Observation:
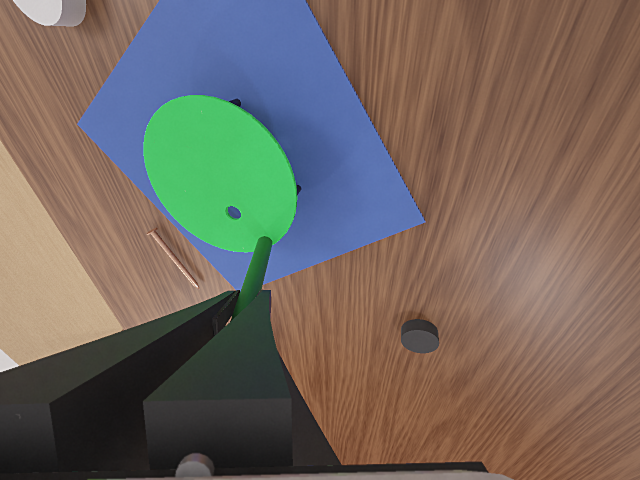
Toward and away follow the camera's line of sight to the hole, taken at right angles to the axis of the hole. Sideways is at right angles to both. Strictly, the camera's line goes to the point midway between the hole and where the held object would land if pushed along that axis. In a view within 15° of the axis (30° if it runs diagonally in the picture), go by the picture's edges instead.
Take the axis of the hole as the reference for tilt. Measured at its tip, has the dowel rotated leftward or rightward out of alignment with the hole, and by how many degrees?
Leftward, 8°
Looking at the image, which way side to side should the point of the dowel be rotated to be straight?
Right
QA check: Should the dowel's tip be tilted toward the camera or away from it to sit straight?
The tip should be tilted 15° toward the camera.
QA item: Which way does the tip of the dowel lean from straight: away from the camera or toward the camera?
The tip leans 15° away from the camera.
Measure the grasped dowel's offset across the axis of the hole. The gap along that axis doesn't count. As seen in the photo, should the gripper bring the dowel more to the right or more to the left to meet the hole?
It should bring it more to the left.
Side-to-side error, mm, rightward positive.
29.1 mm
